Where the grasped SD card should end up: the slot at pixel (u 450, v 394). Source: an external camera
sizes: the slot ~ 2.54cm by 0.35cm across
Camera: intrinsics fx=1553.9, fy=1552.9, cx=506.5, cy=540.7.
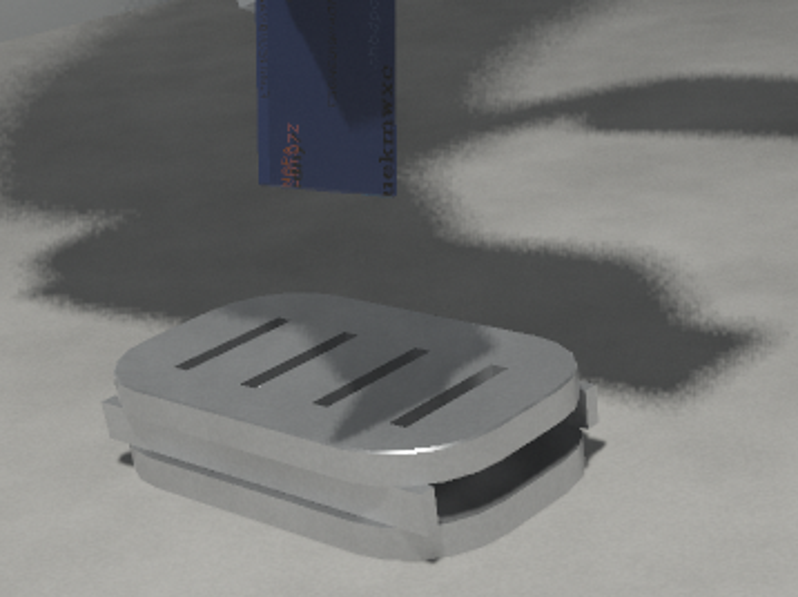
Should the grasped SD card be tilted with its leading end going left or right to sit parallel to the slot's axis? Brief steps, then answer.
Leading end at [330, 191]
20 mm back along its center line: [328, 38]
If it were straight, that would be at [307, 40]
The difference has a component of 19.4 px right
At about 7.62 px/mm, that's 19.4 / 7.62 = 2.5 mm
Its tail end leans asin(2.5 / 20) = 7° that way, so its leading end points left
Answer: Right
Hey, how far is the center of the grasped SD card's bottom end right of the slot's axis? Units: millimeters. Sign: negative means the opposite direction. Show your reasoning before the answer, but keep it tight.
Leading end at [330, 191], slot at [450, 394]
Gap along the axis ≈ 39.5 mm
Pushed straight in, it lands at [369, 453]
Its miss has a component of 87.9 px left
Scale that way ≈ 6.54 px/mm
Offset = 87.9 / 6.54 = 13.4 mm
Answer: -13.4
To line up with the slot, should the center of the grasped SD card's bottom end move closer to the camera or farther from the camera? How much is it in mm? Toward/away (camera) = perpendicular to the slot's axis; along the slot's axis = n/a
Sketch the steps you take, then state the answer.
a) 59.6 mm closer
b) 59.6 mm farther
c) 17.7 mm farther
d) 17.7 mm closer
Leading end at [330, 191], slot at [450, 394]
Gap along the axis ≈ 39.5 mm
Pushed straight in, it lands at [369, 453]
Its miss has a component of 47.5 px closer to the camera
Scale that way ≈ 2.68 px/mm
Offset = 47.5 / 2.68 = 17.7 mm
Answer: c
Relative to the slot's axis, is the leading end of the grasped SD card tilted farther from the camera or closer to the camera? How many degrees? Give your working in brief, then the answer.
If it were straight, the grasped SD card would be seen about 74° from end-on
It's seen about 94° from end-on
Its tail end leans 94 - 74 = 20° farther from the camera, so its leading end points closer to the camera
Answer: Closer, 20°
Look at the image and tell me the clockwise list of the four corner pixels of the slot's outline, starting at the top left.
[388, 423], [491, 364], [508, 368], [405, 427]
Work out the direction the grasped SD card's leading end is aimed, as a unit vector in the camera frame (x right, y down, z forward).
[0.00, 0.99, 0.14]
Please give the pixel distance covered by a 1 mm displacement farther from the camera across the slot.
2.5
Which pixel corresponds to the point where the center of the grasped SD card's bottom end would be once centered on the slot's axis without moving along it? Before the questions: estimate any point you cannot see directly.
[421, 146]
